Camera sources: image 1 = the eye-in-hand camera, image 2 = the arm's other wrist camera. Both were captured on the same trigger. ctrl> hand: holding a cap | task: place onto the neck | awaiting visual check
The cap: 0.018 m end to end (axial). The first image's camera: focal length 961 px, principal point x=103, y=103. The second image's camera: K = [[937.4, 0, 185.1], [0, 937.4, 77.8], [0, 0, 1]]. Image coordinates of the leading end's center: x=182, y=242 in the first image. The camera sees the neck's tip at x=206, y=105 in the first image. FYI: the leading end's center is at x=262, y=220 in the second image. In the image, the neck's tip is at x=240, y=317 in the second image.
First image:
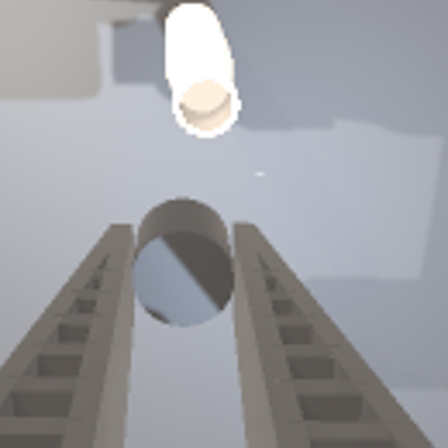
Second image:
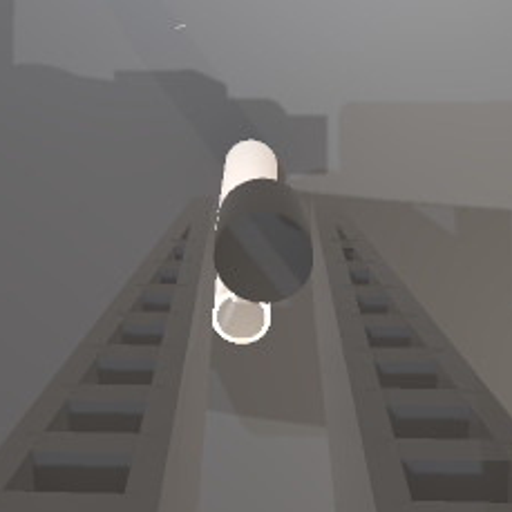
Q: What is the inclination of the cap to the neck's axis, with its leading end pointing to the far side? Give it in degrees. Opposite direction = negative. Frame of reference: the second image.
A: 1
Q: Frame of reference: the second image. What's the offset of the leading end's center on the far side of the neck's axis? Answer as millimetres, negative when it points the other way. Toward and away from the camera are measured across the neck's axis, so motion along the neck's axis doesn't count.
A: -26.1
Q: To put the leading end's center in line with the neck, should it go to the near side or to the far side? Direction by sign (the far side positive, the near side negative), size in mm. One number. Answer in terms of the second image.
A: 26.1
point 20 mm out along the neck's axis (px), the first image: x=211, y=130
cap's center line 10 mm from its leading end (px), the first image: x=182, y=261
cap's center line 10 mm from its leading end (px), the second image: x=263, y=240
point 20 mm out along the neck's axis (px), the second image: x=237, y=366
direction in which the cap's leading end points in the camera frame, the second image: [0.08, -0.23, 0.97]
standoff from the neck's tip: 7.8 mm
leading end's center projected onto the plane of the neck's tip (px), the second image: x=263, y=206
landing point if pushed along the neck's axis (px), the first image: x=181, y=228
